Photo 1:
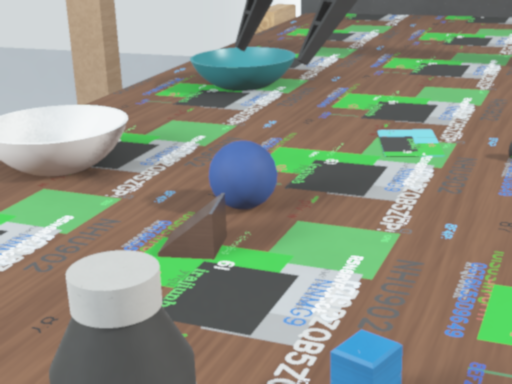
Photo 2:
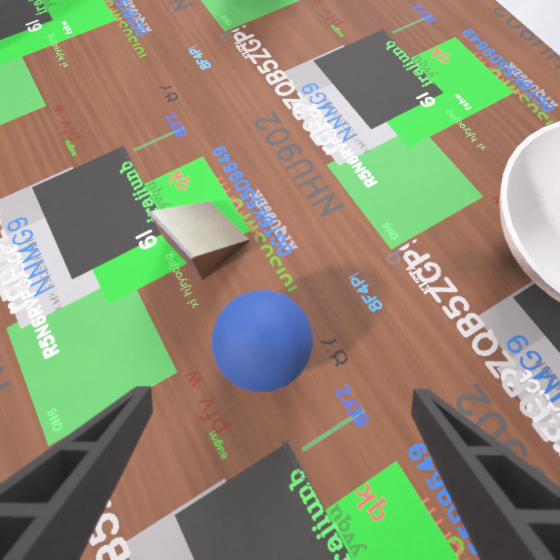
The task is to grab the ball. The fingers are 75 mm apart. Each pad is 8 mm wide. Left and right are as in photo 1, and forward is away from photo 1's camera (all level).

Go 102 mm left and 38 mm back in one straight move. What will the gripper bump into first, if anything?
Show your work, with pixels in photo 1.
Path of the gripper's tip: [269, 55] to [128, 69]
Height above the table: 112 mm to 112 mm
Nothing is in the way.
Answer: Nothing
